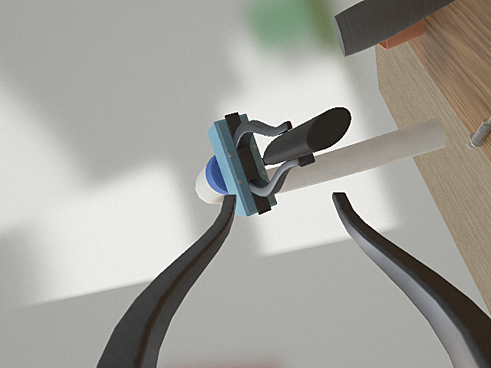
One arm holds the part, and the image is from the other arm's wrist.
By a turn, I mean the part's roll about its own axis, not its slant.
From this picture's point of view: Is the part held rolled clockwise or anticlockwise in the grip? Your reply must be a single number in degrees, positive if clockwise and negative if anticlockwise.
-18.3

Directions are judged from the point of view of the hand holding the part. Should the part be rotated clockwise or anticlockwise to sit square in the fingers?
anticlockwise
